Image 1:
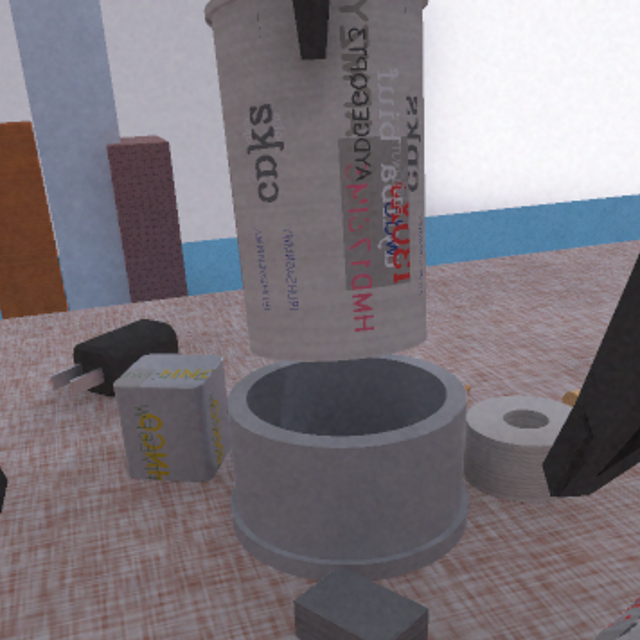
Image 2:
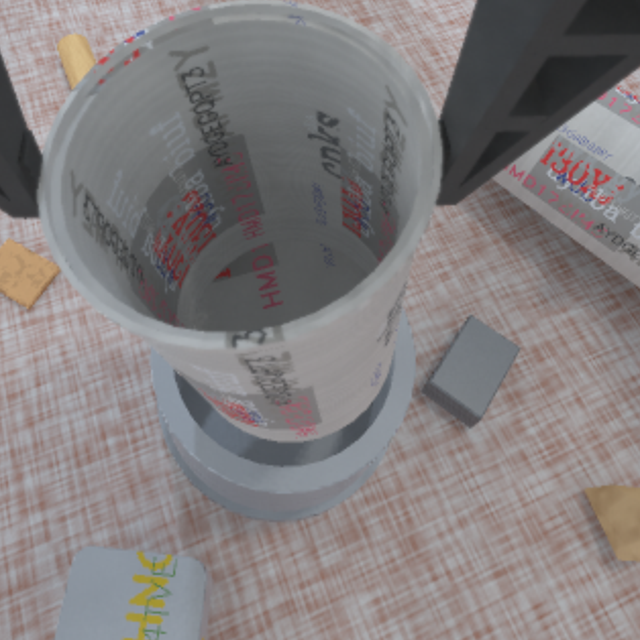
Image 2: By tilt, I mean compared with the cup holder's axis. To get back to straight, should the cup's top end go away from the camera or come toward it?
Away

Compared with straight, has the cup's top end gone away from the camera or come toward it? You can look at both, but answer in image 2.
Toward

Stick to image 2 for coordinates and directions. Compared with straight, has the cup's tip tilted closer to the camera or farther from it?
Farther from the camera.

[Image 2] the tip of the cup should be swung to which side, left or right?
left

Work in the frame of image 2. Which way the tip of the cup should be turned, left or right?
It should be turned to the left.

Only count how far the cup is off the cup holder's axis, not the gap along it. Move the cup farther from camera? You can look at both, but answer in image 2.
Yes

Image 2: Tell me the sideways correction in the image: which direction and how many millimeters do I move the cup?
Left, 1.1 mm
